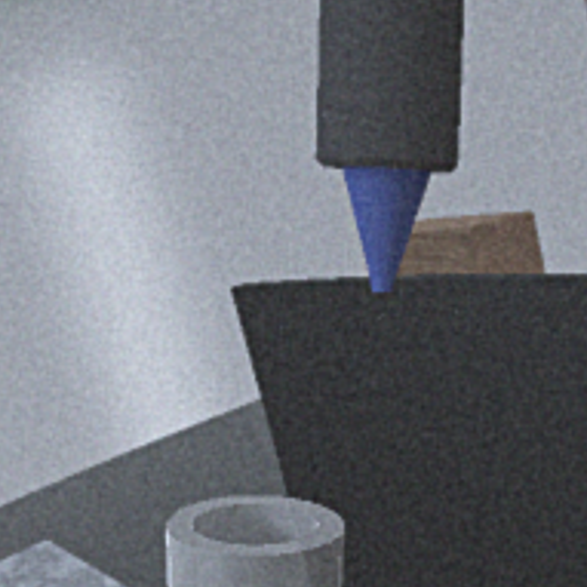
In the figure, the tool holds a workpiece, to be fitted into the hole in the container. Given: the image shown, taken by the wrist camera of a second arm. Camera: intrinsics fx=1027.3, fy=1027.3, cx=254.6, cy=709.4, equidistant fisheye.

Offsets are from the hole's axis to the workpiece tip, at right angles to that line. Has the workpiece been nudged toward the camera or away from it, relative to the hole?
Away from it
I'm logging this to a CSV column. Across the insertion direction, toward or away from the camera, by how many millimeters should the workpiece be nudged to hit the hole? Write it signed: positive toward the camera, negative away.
23.0
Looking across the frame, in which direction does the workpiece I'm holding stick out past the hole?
To the right.
